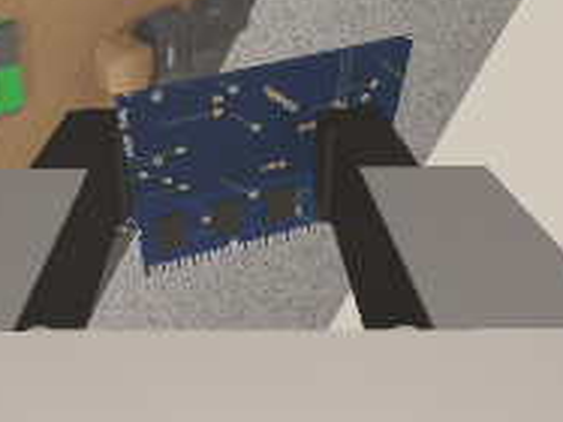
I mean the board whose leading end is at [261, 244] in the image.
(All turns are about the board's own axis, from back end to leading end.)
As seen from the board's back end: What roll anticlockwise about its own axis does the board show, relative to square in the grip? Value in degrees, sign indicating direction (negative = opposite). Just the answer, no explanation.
+17
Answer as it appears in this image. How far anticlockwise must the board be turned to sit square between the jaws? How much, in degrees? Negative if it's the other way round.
-17
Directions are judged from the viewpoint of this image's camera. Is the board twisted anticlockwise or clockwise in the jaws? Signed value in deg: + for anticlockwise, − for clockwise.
+17
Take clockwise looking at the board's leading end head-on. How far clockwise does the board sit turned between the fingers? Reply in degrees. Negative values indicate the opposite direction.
+17
